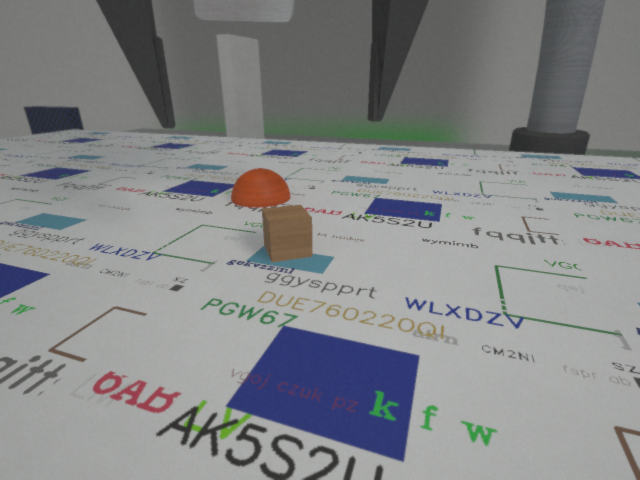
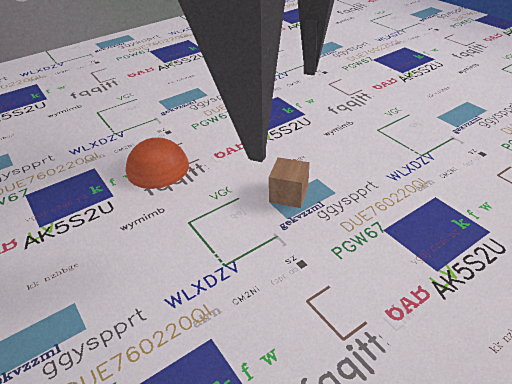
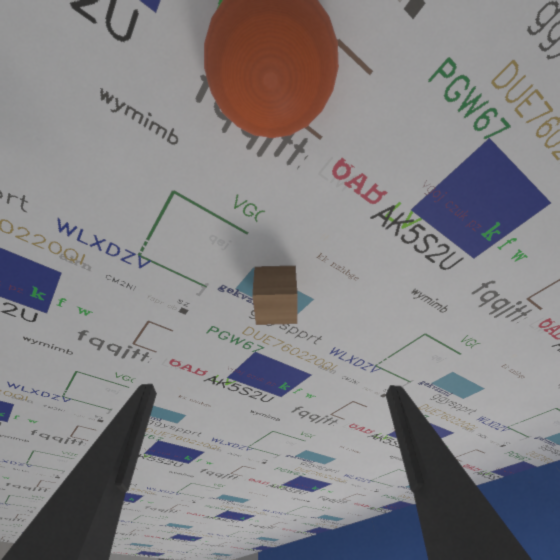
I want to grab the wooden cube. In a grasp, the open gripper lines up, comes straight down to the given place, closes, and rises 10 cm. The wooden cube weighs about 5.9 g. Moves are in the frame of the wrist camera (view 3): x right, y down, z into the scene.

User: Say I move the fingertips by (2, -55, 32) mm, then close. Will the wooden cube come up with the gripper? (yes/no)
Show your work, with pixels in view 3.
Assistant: Open fingertips: (182, 253) and (369, 255)
Their height above the table: 4 mm
Way in: clear.
Between the pads: nothing. They close 7 mm to the side of it.
Answer: no

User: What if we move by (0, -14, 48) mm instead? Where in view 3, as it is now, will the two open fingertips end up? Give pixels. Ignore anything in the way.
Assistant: (189, 333) and (358, 334)

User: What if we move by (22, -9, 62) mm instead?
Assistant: (233, 337) and (390, 338)

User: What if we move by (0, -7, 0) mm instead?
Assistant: (155, 369) and (387, 371)
